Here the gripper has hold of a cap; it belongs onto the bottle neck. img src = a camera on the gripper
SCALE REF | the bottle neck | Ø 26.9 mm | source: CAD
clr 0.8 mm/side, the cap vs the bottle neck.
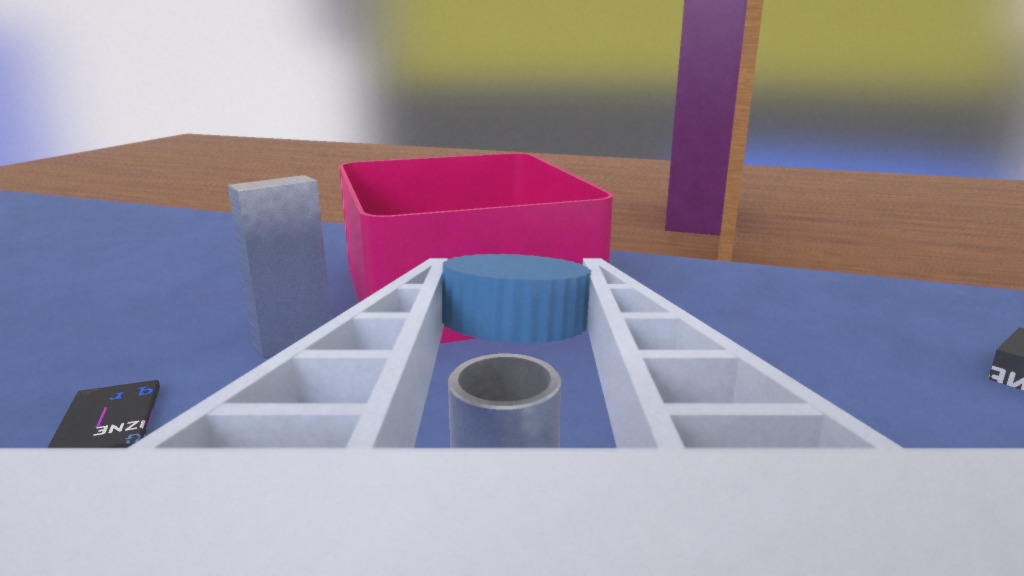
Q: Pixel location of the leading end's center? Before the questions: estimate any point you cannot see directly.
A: x=514, y=322
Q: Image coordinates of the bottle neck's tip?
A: x=504, y=377
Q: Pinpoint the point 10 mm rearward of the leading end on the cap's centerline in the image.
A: x=516, y=280
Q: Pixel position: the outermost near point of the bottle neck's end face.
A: x=504, y=406
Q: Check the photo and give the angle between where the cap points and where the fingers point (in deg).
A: 97.1°
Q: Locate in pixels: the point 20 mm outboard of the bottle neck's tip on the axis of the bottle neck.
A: x=504, y=299
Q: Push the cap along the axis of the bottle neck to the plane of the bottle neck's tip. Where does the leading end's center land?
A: x=514, y=373
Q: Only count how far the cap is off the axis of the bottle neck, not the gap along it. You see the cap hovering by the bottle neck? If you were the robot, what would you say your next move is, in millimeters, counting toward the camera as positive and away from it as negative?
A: +2 mm
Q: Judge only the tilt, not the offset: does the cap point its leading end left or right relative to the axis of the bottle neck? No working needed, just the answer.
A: left
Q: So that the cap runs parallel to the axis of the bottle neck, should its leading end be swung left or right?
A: right
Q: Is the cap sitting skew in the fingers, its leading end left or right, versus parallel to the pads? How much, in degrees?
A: left, 2.8°
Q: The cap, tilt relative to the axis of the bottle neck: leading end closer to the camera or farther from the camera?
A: closer
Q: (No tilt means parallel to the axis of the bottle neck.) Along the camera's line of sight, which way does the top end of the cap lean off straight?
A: Away from the camera
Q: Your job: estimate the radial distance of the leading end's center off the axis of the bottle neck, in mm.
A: 3 mm
